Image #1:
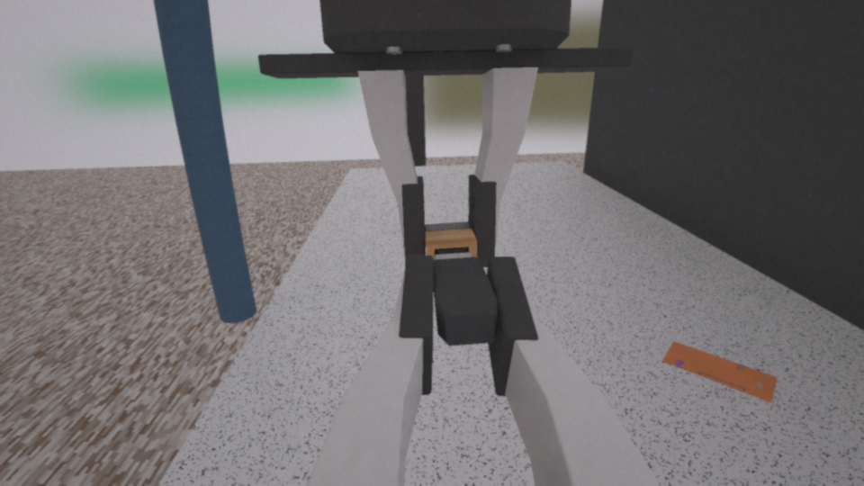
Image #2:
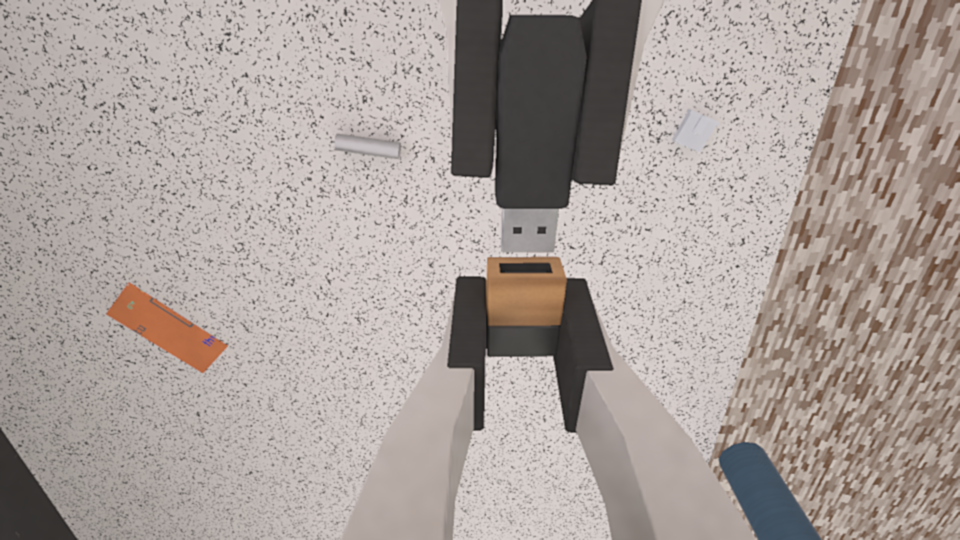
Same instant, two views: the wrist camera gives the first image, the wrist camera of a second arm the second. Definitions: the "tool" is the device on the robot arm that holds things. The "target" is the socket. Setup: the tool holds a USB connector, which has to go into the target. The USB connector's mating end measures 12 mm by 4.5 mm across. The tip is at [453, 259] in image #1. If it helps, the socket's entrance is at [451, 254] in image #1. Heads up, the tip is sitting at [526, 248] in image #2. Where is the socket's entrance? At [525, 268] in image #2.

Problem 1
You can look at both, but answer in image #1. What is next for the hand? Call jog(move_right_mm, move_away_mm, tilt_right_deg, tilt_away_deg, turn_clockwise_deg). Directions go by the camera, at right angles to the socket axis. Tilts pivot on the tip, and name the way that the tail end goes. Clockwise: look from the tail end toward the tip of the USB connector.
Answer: jog(0.0, -0.1, 0, 0, 0)
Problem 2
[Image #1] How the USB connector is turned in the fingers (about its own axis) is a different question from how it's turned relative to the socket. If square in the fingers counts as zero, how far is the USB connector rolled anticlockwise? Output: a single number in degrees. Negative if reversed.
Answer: +5
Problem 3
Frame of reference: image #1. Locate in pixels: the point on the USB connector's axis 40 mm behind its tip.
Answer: [466, 316]
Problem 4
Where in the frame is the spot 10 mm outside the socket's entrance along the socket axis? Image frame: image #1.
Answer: [454, 264]
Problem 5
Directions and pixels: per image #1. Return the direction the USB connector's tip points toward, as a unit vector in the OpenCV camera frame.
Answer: [-0.04, -0.31, 0.95]
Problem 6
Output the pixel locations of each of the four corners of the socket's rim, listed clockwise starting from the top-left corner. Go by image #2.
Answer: [498, 262], [550, 262], [553, 273], [499, 273]
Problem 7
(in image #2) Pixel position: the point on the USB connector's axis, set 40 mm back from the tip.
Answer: [540, 56]
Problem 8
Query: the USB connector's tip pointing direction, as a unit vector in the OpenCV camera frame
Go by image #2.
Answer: [-0.01, 0.85, 0.53]
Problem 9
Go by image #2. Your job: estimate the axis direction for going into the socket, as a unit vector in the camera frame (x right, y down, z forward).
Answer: [-0.01, 0.84, 0.54]
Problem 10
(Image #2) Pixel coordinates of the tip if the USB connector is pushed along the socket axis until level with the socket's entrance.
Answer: [525, 267]
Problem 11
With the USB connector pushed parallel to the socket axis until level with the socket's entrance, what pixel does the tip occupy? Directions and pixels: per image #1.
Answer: [451, 254]
